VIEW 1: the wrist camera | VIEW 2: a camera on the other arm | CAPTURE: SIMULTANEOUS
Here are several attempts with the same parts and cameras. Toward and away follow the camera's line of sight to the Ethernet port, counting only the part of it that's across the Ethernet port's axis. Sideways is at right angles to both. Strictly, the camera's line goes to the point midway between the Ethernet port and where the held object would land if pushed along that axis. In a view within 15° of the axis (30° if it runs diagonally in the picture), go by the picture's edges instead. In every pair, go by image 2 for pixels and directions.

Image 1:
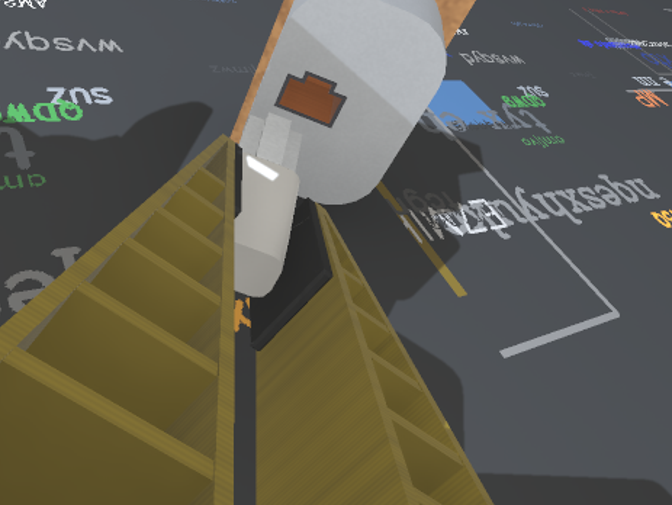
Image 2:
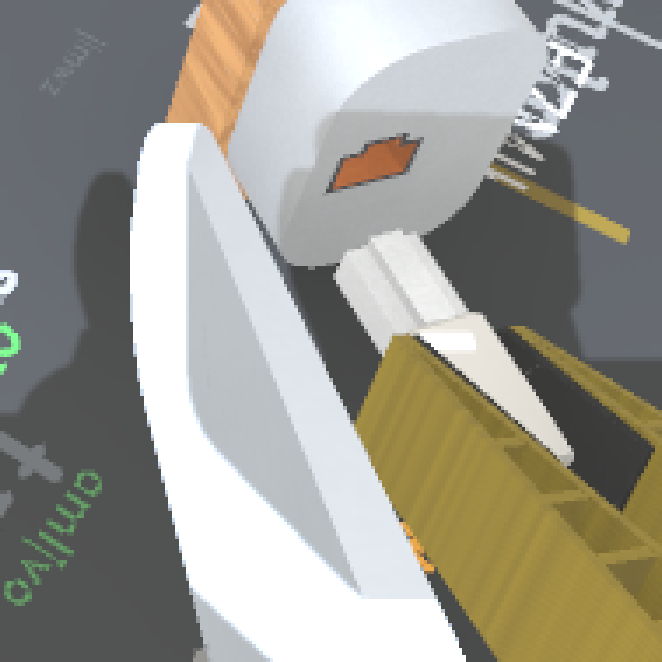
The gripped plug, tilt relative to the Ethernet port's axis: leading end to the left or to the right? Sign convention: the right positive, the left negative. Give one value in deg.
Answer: 0
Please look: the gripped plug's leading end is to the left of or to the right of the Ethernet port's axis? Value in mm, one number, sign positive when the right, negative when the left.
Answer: -7

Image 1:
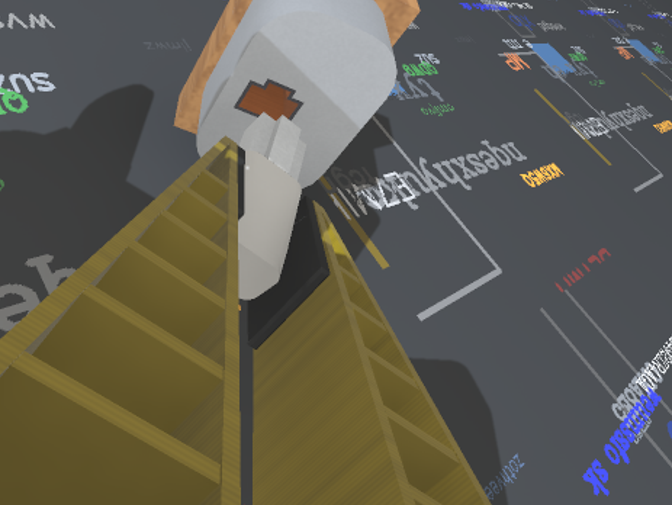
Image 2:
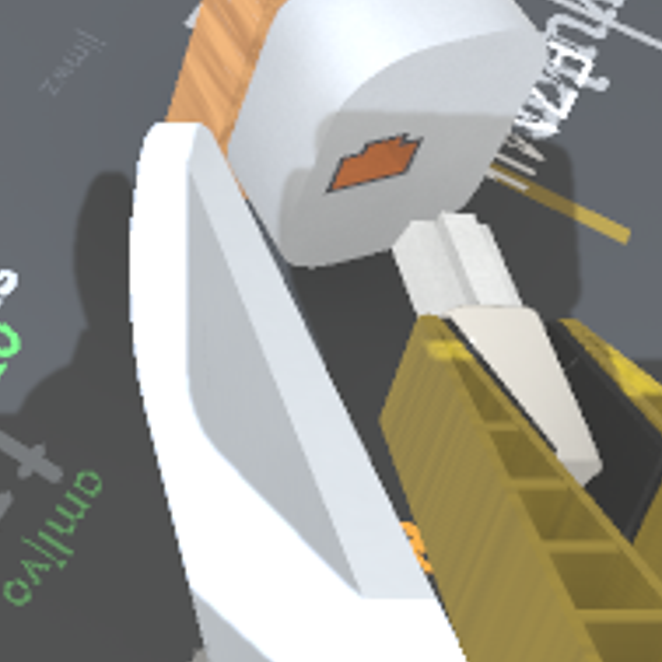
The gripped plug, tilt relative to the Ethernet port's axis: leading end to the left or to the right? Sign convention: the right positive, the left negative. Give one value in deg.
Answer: 10
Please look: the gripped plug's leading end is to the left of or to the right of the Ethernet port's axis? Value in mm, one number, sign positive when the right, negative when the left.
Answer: 2
